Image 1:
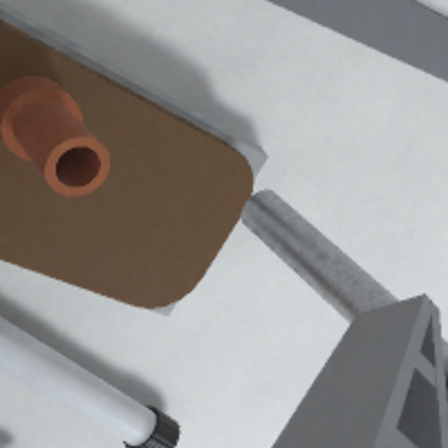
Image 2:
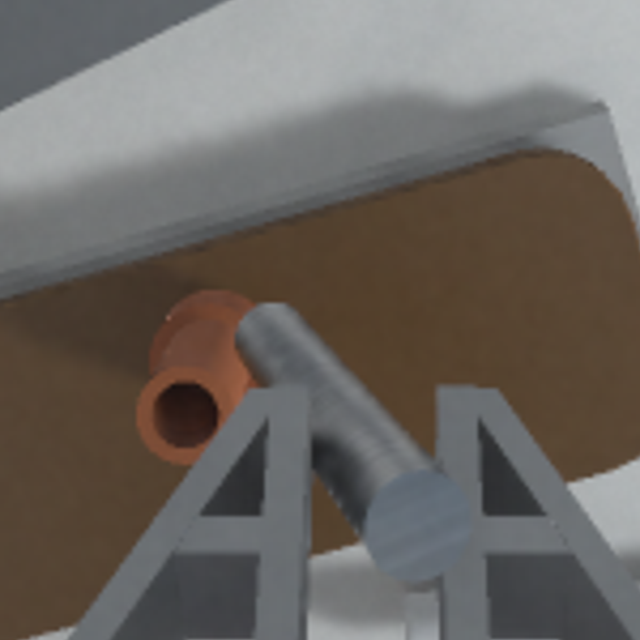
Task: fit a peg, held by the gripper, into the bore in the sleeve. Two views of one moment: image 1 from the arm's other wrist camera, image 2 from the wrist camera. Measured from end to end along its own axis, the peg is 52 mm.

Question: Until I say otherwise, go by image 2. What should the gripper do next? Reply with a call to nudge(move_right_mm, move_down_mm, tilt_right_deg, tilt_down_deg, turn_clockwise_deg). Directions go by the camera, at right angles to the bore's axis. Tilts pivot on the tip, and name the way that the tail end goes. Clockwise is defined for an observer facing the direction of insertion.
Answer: nudge(-11.8, 15.6, -14, 0, 0)
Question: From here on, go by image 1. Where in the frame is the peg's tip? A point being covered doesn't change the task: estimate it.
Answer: x=259, y=208
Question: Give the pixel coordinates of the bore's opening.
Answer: x=78, y=167
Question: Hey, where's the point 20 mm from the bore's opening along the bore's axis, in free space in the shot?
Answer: x=114, y=209
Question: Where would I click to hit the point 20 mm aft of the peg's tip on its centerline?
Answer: x=336, y=277
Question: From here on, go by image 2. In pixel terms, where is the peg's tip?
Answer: x=271, y=339
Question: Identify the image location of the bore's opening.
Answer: x=185, y=415
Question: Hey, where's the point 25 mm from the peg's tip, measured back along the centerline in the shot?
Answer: x=328, y=411
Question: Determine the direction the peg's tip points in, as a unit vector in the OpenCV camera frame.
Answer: [-0.24, 0.00, 0.97]
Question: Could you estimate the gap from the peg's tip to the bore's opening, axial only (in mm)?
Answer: 31.3
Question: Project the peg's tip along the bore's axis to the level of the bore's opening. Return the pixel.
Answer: x=289, y=276
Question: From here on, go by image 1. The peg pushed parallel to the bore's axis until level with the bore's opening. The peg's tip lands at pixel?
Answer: x=185, y=146
